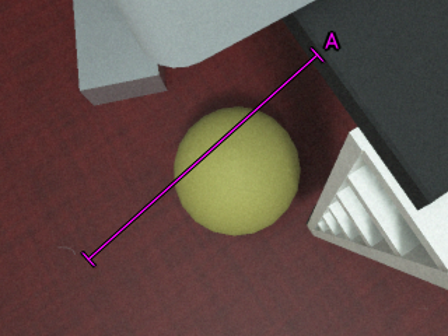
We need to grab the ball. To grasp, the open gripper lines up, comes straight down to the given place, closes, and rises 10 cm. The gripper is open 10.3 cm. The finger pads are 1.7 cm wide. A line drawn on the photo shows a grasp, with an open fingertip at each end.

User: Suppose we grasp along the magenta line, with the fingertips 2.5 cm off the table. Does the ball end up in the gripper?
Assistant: Yes
